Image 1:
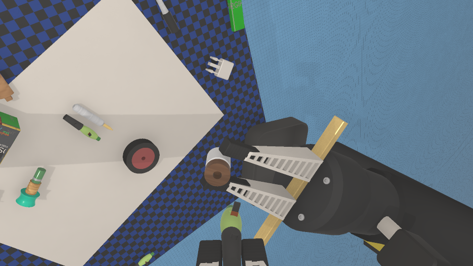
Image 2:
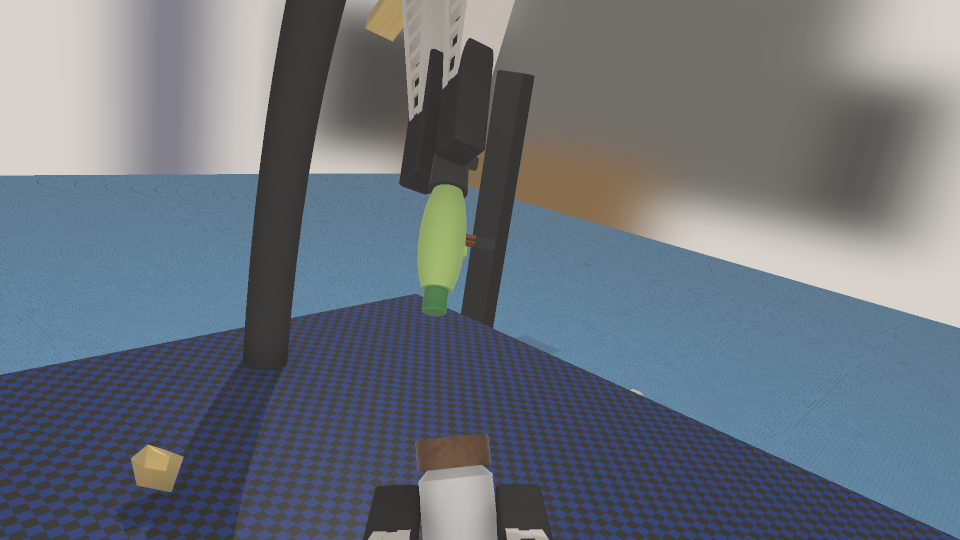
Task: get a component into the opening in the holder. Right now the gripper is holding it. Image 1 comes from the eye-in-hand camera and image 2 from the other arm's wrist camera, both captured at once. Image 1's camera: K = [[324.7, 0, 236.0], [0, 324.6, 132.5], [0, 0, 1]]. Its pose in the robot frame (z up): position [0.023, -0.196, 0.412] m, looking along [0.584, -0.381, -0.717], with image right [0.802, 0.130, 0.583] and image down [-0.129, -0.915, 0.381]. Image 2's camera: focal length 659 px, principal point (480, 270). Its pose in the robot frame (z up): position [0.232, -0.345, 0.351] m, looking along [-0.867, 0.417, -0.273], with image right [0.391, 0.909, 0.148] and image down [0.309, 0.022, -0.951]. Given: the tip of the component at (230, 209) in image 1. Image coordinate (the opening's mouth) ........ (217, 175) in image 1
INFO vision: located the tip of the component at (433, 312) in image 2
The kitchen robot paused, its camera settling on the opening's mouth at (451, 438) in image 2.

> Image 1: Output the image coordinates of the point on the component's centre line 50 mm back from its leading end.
(232, 265)
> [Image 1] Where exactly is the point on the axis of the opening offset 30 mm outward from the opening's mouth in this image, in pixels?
(214, 205)
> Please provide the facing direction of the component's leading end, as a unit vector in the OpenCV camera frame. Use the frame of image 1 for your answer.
[-0.03, -0.18, 0.98]
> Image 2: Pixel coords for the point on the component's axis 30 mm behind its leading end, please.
(448, 184)
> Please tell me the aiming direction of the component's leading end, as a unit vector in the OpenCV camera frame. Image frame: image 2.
[-0.08, 0.93, -0.37]
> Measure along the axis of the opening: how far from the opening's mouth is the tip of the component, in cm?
2.49 cm
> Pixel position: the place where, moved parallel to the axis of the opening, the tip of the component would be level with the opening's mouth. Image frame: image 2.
(444, 436)
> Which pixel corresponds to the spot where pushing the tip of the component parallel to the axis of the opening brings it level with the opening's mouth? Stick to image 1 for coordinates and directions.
(230, 183)
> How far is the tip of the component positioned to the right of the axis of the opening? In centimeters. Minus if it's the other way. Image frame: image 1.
0.81
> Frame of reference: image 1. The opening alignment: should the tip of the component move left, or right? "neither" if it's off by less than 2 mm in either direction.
left
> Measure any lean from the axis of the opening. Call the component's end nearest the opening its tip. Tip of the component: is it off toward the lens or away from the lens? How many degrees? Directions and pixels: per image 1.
Away from the lens, 12°
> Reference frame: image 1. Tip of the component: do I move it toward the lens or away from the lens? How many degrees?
Toward the lens, 12°
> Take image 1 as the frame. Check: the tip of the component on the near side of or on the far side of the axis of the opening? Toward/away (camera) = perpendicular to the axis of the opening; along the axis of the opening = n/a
far side
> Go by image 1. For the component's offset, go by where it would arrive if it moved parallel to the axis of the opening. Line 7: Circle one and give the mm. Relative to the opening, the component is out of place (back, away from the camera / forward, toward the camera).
Back, away from the camera, 5.5 mm
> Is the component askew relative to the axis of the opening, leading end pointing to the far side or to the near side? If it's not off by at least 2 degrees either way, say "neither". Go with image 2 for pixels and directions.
near side
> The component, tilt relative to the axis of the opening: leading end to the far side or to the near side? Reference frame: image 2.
near side
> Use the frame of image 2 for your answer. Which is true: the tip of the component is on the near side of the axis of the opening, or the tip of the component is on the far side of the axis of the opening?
near side
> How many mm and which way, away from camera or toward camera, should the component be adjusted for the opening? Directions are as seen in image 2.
9.7 mm away from the camera.
